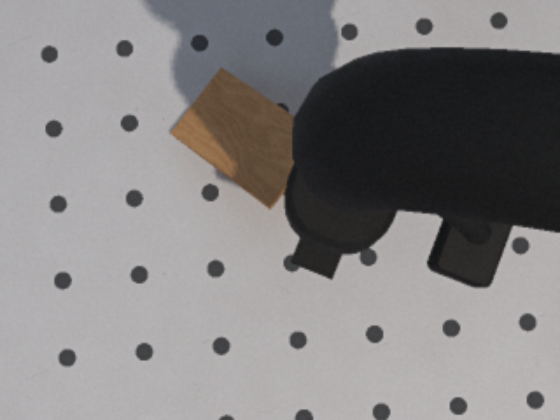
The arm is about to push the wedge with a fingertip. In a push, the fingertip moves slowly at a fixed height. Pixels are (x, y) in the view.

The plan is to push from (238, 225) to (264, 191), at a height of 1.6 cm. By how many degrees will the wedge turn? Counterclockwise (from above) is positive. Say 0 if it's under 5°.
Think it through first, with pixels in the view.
In the view, it goes mostly up.
The center of mass is at (259, 146).
The push's line passes right of the center of mass.
Pushing up, right of the center of mass, turns it counterclockwise.
Answer: 16
